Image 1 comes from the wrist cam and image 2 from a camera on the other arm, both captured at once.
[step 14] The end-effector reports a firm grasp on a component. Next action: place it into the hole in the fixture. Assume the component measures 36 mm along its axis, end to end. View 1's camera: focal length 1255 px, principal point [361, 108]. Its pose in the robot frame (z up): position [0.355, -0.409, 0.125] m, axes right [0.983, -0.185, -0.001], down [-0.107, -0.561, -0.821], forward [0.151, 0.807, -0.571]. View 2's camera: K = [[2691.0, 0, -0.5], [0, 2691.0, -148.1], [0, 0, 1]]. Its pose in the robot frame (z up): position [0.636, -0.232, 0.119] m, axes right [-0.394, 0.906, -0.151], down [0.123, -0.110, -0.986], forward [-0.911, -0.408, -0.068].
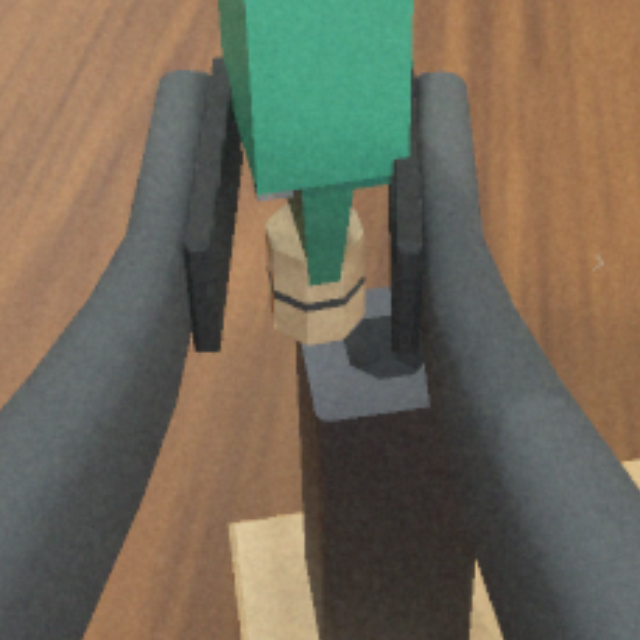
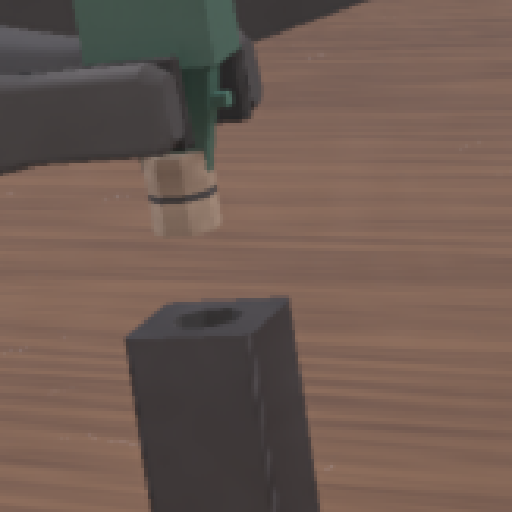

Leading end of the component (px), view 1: [316, 313]
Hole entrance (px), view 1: [388, 346]
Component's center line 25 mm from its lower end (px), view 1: [308, 43]
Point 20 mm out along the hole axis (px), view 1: [390, 159]
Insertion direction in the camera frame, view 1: [0.00, 0.82, 0.57]
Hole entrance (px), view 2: [207, 318]
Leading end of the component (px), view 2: [188, 229]
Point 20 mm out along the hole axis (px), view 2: [180, 134]
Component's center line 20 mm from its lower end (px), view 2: [161, 50]
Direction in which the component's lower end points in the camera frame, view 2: [0.15, 0.99, 0.07]
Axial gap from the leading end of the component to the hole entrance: 8.2 mm
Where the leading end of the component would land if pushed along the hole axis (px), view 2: [198, 302]
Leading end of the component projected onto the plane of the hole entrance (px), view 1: [319, 385]

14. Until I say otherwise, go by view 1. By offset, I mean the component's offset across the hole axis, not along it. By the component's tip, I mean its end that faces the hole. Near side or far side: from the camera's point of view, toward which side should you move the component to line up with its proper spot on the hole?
Far side

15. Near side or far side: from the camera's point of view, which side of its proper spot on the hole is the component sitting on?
Near side
